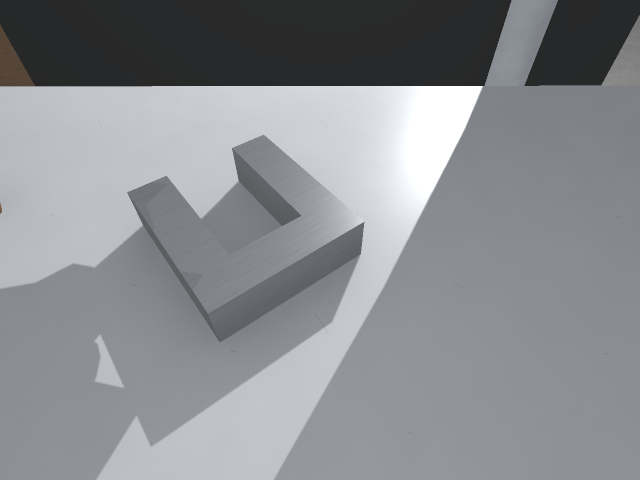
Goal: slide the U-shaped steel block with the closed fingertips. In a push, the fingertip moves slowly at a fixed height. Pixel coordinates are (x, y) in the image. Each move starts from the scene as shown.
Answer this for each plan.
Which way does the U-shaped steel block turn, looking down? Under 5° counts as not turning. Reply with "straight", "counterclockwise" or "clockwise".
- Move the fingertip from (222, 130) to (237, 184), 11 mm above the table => straight
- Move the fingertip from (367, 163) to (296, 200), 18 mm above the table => straight
